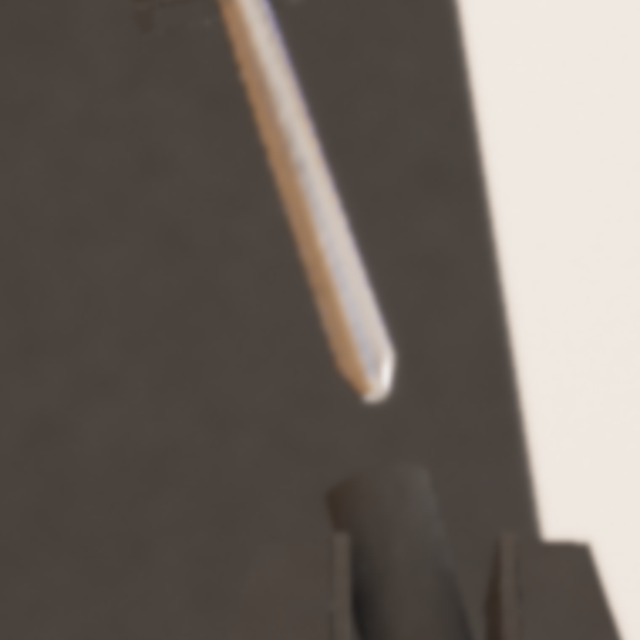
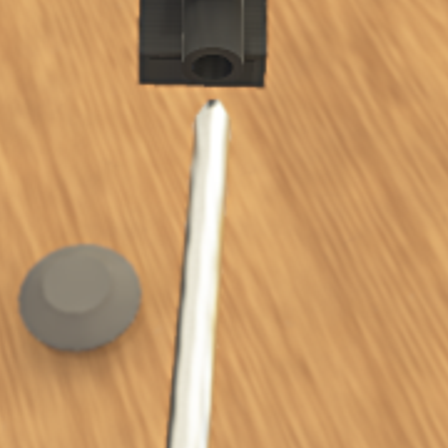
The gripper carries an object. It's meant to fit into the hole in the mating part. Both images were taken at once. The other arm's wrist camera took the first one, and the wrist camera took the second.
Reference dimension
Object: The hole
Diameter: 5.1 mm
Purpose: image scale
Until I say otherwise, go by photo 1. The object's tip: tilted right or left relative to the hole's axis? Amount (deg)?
4 degrees right
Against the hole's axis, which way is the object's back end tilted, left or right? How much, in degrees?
4 degrees left
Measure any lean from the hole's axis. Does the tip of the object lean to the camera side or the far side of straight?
It leans to the camera side, by 3°.
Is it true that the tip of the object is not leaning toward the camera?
No
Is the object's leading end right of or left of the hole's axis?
right
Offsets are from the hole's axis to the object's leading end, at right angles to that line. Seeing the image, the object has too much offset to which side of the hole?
The right
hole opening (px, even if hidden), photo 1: (376, 486)
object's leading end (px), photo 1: (376, 394)
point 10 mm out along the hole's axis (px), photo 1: (345, 365)
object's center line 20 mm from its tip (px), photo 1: (305, 189)
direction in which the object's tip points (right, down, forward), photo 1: [0.30, 0.75, -0.60]
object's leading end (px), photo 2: (214, 103)
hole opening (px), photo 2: (212, 67)
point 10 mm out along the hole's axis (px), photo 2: (211, 132)
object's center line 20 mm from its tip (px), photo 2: (202, 253)
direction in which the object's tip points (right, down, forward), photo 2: [0.09, -0.84, 0.54]
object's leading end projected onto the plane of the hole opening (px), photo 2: (214, 58)
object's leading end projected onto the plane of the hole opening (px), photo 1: (399, 479)
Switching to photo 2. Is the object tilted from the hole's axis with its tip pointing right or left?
right
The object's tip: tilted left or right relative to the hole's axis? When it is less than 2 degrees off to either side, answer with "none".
right
